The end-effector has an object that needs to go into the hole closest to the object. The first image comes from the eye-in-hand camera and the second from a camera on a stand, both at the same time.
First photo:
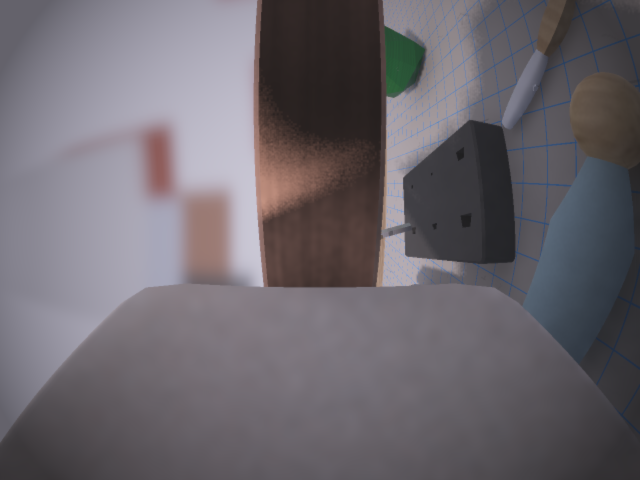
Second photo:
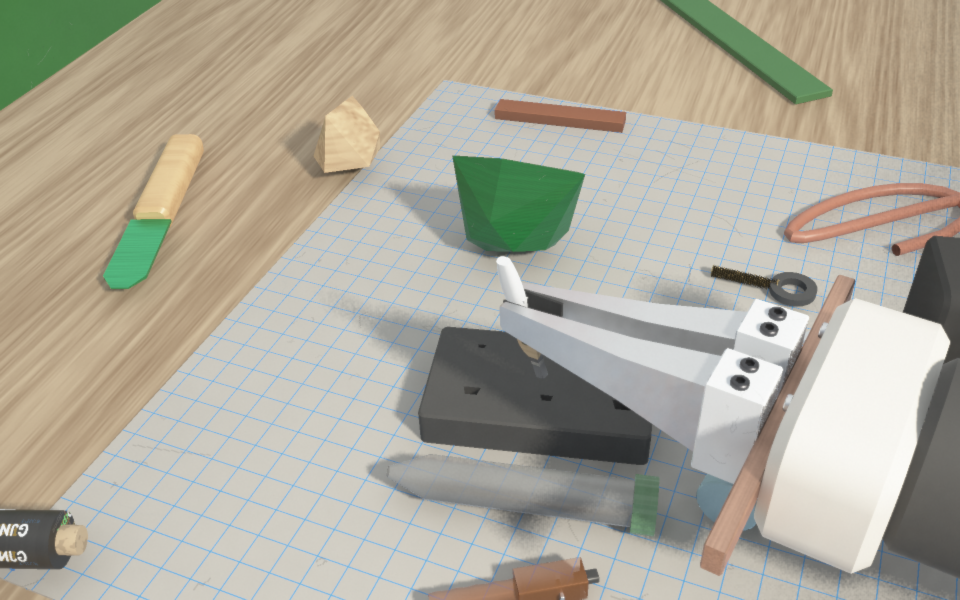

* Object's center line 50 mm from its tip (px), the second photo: (515,295)
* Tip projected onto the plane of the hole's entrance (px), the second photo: (541,397)
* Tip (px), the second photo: (541,375)
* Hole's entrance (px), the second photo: (546,397)
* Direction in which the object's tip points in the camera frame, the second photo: [0.22, 0.59, 0.78]
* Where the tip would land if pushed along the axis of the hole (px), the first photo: (432,226)
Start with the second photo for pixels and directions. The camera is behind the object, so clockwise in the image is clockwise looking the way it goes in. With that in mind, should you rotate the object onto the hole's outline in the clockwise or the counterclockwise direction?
Rotate it in the counterclockwise direction.
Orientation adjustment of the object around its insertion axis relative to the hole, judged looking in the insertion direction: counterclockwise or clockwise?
counterclockwise
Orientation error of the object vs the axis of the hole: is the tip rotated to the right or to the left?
Right
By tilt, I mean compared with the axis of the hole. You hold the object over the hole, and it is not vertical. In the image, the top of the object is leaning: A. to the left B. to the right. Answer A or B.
A
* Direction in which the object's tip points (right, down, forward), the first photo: [0.95, -0.26, -0.16]
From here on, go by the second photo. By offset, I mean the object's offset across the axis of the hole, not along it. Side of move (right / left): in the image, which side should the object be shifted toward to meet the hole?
Right
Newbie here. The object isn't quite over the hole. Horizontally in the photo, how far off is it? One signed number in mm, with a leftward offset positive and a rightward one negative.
+2.0 mm
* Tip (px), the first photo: (410,226)
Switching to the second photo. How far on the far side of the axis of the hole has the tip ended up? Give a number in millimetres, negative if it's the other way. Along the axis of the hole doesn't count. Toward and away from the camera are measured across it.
0.3
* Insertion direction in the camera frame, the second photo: [0.03, 0.77, 0.64]
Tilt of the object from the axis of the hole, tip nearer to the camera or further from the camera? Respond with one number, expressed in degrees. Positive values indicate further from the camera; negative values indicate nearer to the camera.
14
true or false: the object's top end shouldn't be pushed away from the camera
false
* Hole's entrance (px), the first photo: (434,226)
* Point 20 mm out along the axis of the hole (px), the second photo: (547,359)
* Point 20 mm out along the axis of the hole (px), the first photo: (394,226)
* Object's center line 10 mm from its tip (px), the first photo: (390,232)
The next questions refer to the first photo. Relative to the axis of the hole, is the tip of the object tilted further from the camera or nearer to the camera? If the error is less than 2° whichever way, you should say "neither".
Nearer
